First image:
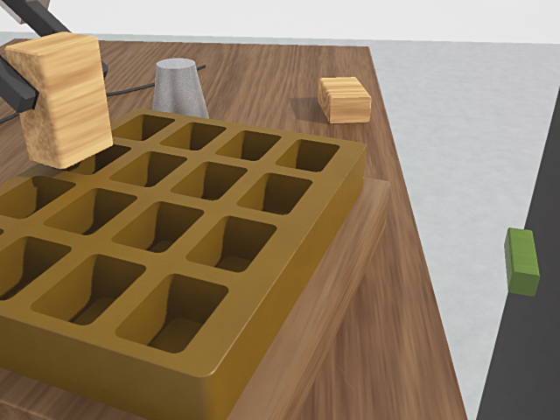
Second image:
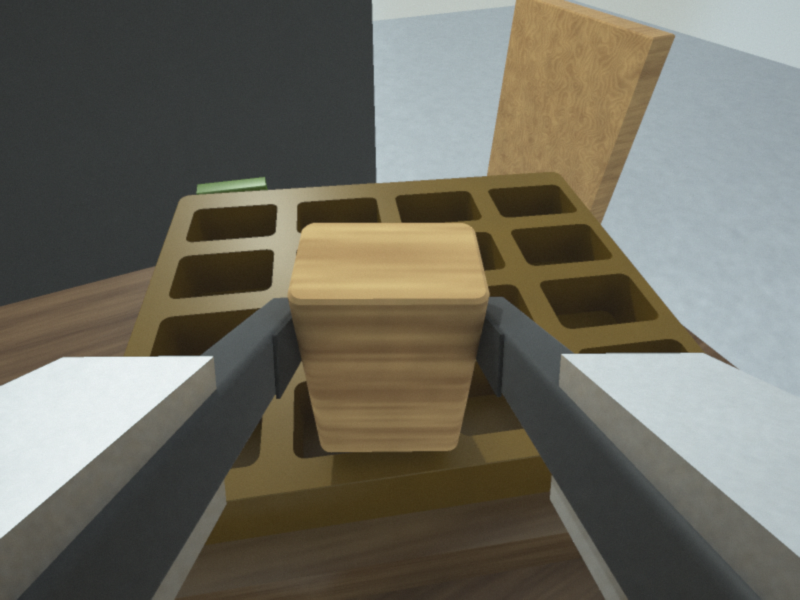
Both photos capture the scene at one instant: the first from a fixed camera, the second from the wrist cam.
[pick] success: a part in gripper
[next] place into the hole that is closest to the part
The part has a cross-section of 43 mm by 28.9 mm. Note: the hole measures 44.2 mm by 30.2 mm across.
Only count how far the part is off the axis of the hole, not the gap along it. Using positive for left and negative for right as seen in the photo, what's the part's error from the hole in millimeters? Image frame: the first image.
+11.2 mm
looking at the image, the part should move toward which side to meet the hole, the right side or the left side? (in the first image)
the right side
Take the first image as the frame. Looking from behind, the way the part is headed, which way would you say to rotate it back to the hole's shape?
Counterclockwise.
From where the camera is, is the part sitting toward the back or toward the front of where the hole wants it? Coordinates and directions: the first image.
front
